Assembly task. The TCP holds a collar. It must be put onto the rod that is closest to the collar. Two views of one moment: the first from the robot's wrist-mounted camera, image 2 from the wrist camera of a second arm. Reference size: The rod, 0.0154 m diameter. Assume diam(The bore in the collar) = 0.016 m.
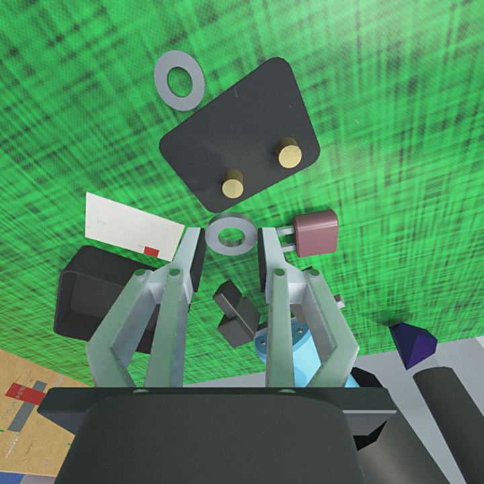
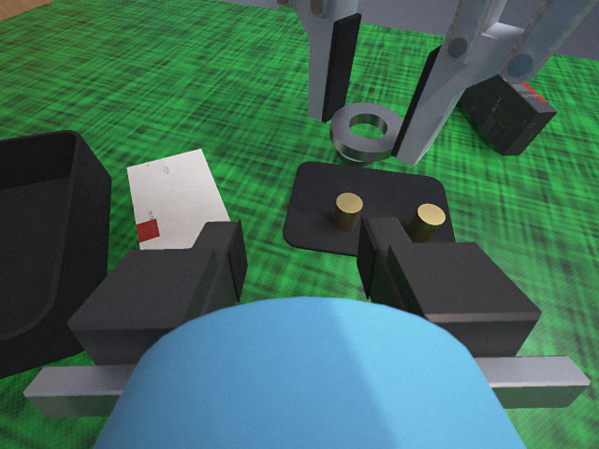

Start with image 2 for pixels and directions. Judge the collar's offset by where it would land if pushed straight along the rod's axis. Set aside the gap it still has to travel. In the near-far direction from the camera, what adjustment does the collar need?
Move it farther from the camera.
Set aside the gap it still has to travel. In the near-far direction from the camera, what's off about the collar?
It's too near the camera.
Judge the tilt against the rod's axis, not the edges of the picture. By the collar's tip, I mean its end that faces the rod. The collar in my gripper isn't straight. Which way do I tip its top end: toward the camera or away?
Away from the camera.
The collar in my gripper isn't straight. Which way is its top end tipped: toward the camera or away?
Toward the camera.
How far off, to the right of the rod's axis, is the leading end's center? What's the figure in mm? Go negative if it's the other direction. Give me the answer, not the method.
-1.2
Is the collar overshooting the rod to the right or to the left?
left
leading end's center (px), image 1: (231, 231)
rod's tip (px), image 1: (232, 188)
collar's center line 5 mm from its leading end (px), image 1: (231, 237)
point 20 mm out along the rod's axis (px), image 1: (232, 202)
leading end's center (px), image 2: (365, 135)
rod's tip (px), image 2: (349, 202)
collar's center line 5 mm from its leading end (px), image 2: (367, 126)
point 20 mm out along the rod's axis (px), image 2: (356, 177)
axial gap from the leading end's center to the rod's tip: 47.9 mm
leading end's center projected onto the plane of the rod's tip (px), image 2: (346, 206)
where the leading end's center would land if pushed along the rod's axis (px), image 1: (233, 193)
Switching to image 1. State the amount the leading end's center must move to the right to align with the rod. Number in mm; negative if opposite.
-0.4
